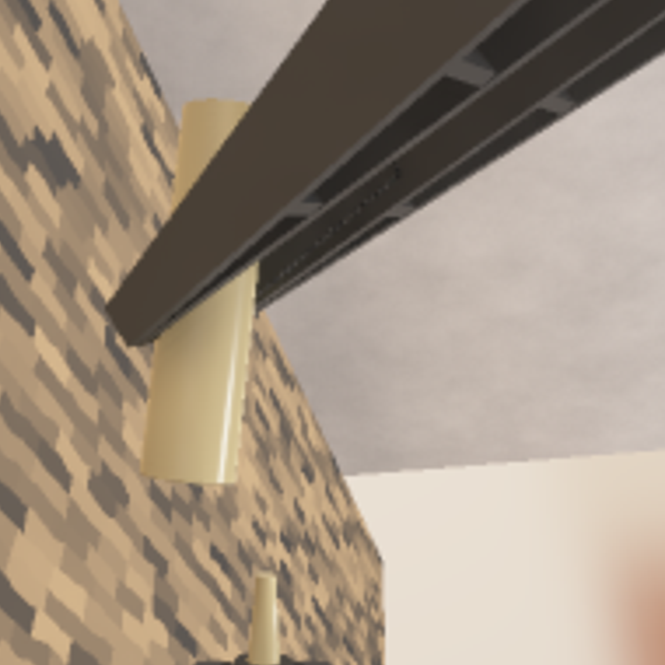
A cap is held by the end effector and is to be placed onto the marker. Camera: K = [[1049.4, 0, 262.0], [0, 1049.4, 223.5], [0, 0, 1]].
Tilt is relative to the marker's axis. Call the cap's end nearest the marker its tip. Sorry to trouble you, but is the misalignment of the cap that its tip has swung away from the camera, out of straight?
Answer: No

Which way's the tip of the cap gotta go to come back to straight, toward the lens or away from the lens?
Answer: Away

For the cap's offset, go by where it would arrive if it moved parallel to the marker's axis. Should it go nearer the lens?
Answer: No

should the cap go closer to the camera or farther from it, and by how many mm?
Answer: farther from the camera, 3 mm

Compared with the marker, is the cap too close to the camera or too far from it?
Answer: Too close

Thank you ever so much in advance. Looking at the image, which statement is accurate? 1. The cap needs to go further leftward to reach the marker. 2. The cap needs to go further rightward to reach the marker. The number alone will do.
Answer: 2

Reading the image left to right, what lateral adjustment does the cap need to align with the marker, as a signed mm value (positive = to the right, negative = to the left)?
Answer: +10 mm

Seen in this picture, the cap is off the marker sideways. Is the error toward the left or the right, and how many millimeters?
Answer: Toward the left, 10 mm

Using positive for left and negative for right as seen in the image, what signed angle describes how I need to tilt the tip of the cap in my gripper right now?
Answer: -5°

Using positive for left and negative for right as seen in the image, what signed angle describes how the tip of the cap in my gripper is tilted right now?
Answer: 5°

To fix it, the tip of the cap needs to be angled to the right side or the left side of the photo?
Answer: It needs to be angled to the right side.
